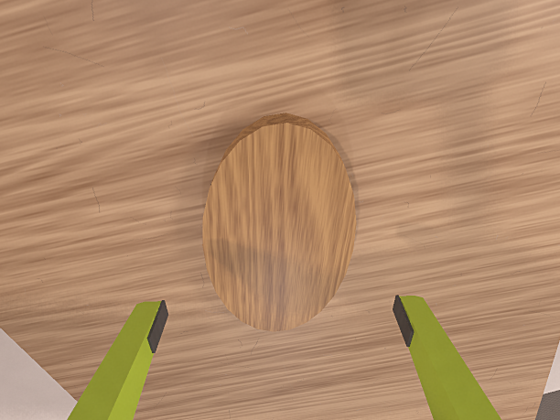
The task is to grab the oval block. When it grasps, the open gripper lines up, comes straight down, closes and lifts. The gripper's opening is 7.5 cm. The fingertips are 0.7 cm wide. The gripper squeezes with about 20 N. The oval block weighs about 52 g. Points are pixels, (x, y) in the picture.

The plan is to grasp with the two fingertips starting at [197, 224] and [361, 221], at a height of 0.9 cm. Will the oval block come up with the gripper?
Yes
